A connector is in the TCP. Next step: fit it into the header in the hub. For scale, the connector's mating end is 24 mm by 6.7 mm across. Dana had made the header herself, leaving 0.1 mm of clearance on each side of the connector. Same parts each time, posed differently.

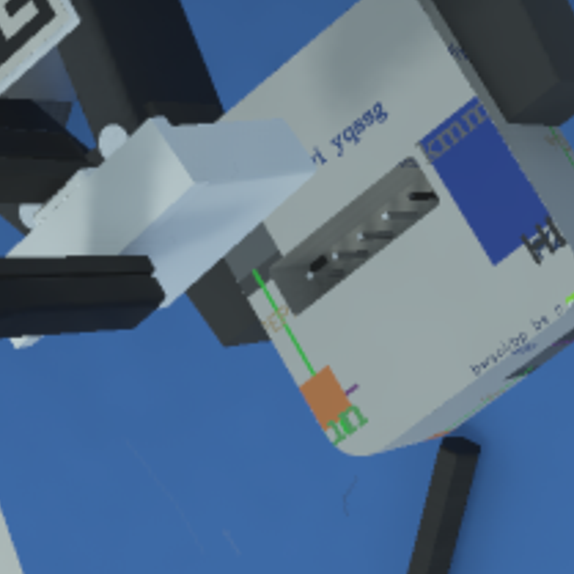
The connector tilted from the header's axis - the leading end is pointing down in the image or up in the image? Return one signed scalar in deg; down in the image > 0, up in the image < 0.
-4.4
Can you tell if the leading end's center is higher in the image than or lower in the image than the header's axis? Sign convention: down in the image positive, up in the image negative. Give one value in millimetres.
-3.1
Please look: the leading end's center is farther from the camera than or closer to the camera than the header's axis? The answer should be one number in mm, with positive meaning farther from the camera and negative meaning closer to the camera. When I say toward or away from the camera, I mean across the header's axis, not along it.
-4.1

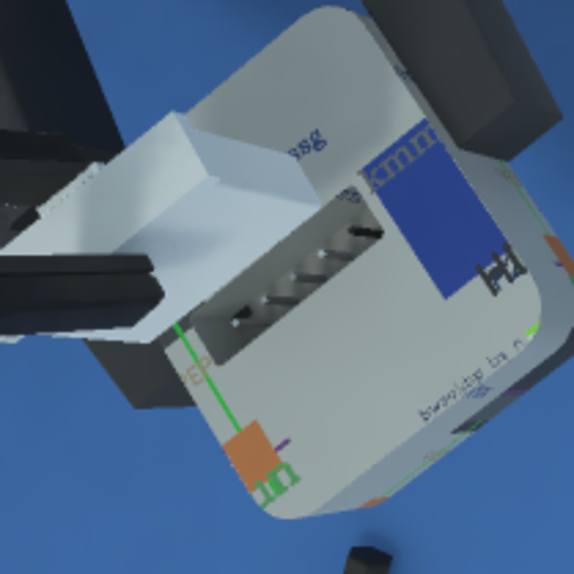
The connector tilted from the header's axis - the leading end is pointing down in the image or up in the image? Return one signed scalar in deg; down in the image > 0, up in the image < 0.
2.1
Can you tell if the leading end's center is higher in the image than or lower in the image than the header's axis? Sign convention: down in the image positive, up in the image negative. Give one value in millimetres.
-2.1
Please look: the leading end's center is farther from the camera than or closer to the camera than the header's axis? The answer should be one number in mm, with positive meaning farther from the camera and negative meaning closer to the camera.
0.6
